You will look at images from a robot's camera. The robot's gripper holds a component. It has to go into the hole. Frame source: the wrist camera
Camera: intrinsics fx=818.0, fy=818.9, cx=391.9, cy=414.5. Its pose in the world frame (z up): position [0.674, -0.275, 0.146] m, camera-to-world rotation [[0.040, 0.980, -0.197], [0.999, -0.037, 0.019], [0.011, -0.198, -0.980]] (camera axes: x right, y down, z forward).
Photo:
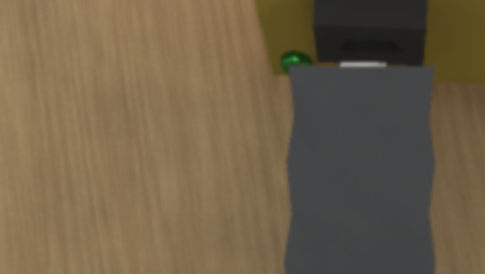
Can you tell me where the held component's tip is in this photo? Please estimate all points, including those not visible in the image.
(363, 67)

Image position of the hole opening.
(370, 46)

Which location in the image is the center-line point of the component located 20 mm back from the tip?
(362, 185)

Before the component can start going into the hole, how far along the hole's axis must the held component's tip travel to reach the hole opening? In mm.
4.8 mm

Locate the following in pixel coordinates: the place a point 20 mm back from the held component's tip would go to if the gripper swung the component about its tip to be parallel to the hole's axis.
(357, 184)

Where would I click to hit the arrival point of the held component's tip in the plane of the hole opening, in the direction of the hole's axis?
(365, 40)

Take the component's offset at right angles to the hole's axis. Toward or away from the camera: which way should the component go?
Away from the camera

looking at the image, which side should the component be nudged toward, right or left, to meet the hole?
right

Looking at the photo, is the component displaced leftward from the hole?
Yes

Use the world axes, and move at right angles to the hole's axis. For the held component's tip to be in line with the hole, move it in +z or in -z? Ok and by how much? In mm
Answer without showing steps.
1.4 mm -z

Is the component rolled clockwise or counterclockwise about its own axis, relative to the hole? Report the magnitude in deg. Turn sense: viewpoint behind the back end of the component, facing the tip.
0 degrees

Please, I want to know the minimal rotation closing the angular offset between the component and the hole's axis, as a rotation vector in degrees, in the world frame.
[0, -2, -2]

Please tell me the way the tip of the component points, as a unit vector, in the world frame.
[-1.00, 0.04, 0.03]

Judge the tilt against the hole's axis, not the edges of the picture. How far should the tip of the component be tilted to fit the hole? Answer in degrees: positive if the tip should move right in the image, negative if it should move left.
+2°

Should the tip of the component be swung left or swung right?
It should be swung right.

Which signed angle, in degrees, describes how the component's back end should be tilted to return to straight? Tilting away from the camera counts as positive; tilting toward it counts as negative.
-2°

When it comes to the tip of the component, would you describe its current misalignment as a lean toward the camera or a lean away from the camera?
Toward
